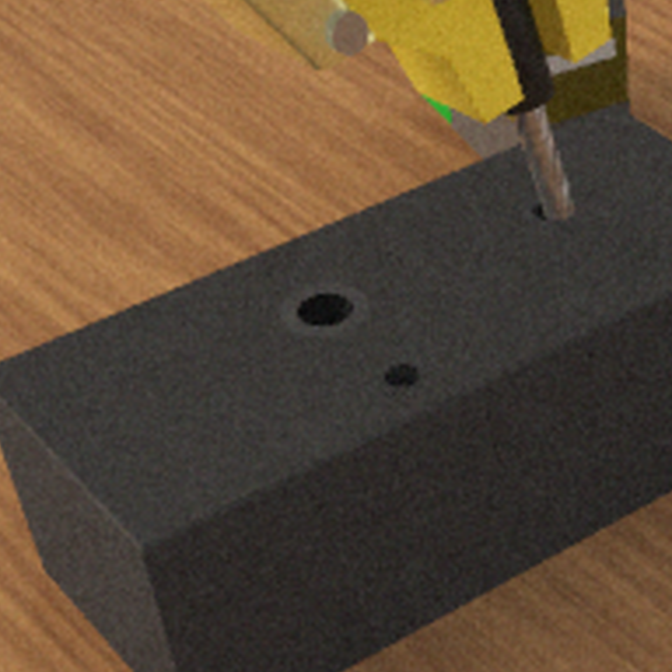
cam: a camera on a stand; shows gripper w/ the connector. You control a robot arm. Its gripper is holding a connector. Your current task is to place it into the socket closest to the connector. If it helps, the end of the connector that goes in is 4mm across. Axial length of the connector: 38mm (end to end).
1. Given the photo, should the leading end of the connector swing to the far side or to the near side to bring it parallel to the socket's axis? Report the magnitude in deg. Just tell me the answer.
near side, 1°
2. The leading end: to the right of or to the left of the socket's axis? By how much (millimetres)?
right, 1.6 mm
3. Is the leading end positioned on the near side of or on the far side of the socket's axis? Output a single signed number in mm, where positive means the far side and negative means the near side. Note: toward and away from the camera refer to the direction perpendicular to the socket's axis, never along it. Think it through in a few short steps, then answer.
Leading end at (561, 215), socket at (549, 211)
Gap along the axis ≈ 6.5 mm
Pushed straight in, it lands at (564, 257)
Its miss has a component of 47.0 px to the near side
Scale that way ≈ 4.2 px/mm
Offset = 47.0 / 4.2 = 11.2 mm
Answer: -11.2
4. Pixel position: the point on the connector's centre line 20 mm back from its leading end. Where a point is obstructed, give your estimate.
(518, 81)
